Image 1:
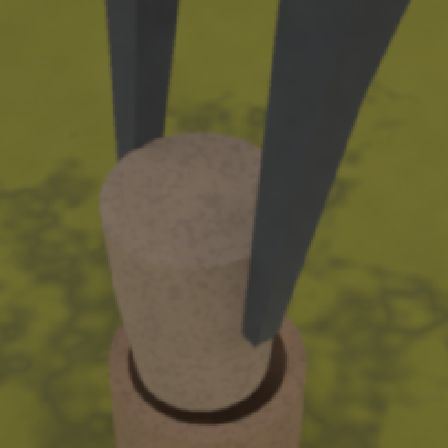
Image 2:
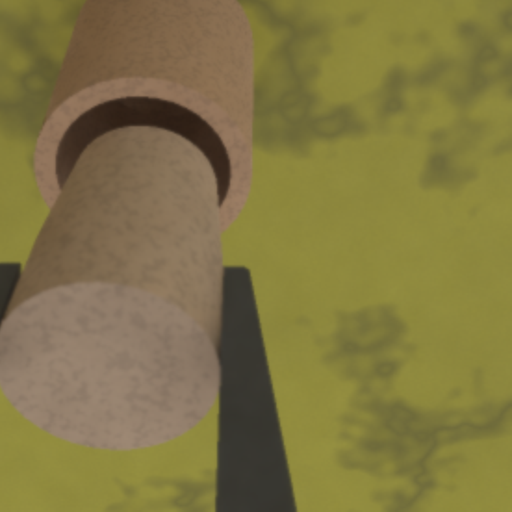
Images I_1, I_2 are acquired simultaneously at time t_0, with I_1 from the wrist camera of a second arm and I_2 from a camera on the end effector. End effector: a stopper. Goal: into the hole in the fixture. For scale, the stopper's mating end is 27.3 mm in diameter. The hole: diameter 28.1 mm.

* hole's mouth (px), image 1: (207,359)
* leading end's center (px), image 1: (202,357)
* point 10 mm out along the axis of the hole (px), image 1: (206,324)
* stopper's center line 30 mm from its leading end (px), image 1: (196,240)
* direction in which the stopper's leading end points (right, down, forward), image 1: [0.08, 0.62, 0.78]
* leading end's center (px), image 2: (145,186)
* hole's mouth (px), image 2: (143,171)
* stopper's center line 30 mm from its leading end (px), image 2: (117,318)
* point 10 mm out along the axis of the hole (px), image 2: (136,209)
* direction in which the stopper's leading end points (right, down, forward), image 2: [0.05, -0.49, 0.87]
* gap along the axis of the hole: 2 mm
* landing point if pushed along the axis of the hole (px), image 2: (146,179)
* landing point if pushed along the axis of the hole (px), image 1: (202,364)

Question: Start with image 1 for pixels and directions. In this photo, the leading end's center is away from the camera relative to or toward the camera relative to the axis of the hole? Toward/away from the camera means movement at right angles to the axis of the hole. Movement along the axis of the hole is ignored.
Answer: toward

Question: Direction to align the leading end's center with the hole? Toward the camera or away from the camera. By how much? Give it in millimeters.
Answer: away, 1 mm

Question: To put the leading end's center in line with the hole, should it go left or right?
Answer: right

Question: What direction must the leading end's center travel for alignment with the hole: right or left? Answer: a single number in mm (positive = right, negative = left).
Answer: 1

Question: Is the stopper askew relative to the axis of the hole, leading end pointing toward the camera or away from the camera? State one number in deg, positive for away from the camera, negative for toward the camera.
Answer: -1.3
